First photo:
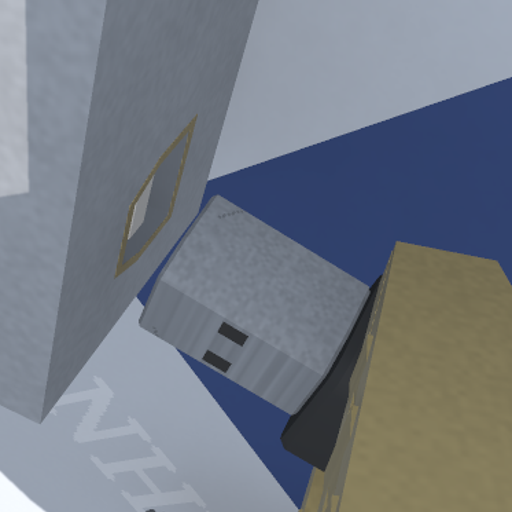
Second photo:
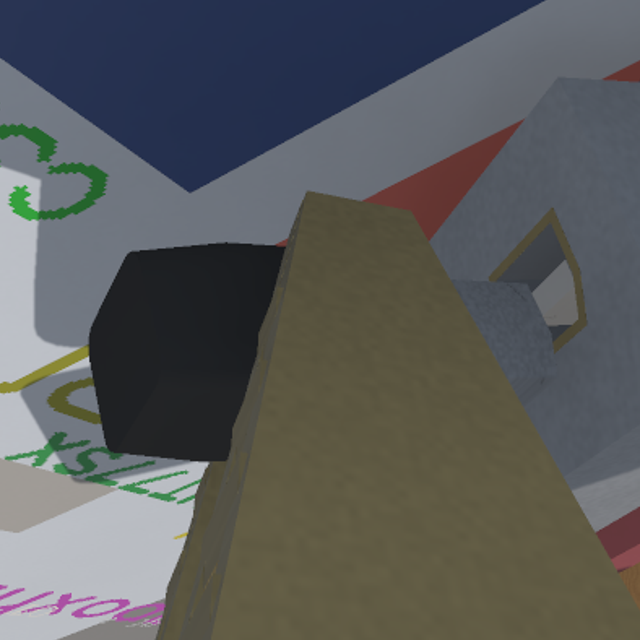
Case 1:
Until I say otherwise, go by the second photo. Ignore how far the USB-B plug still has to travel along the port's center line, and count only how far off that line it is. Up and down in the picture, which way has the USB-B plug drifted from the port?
Down

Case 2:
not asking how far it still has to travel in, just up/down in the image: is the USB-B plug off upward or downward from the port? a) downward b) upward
a

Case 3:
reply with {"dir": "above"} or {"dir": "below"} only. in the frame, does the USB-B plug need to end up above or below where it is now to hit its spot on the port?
{"dir": "above"}

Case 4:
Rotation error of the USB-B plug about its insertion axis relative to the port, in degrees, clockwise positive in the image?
-5

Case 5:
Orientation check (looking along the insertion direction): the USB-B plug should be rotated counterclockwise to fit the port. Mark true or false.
False

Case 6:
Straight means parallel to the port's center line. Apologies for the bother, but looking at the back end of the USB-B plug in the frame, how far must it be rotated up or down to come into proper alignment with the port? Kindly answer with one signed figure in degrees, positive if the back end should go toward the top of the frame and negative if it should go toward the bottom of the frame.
-3°

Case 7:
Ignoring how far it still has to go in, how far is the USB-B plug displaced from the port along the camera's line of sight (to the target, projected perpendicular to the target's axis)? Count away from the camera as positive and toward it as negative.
-1.7 mm

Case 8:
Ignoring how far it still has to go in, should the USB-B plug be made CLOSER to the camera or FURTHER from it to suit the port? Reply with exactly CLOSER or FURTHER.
FURTHER

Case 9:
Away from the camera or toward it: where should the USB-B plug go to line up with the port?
Away from it

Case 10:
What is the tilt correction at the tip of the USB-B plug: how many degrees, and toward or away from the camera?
6° toward the camera
